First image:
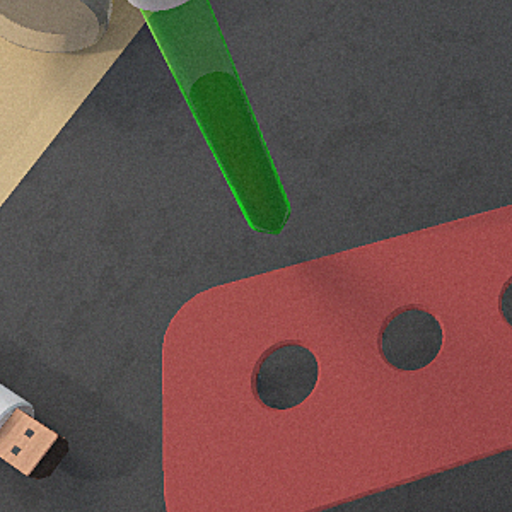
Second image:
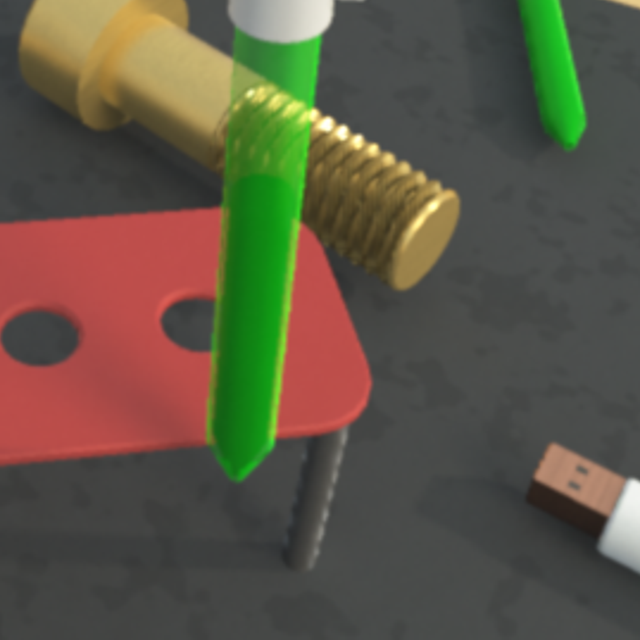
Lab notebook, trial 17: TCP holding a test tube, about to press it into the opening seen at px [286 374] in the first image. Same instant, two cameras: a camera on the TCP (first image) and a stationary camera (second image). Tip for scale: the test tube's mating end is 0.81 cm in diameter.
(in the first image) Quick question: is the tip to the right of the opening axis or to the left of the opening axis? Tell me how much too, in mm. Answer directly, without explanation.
6.1 mm left

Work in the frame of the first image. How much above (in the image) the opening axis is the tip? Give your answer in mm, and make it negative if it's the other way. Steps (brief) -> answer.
Tip at [276, 229], opening at [286, 374]
Gap along the axis ≈ 1.6 mm
Pushed straight in, it lands at [278, 233]
Its miss has a component of 143.5 px toward the top of the picture
Scale that way ≈ 5.41 px/mm
Offset = 143.5 / 5.41 = 26.5 mm
So: 26.5

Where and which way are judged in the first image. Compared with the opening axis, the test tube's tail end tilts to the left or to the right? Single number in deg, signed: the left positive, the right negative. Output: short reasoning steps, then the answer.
Tip at [276, 229]
50 mm back along its center line: [207, 77]
If it were straight, that would be at [189, 77]
The difference has a component of 18.6 px to the right
At about 6.8 px/mm, that's 18.6 / 6.8 = 2.7 mm
Its tail end leans asin(2.7 / 50) = 3° that way, so its tip points to the left
So: -3
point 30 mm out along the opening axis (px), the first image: [235, 312]
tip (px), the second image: [236, 474]
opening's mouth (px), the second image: [199, 319]
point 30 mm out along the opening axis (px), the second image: [223, 157]
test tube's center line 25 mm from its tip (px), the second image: [249, 336]
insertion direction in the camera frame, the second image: [-0.05, 0.79, 0.62]
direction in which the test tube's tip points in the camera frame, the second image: [0.00, 0.79, 0.61]
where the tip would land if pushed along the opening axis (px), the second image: [234, 482]
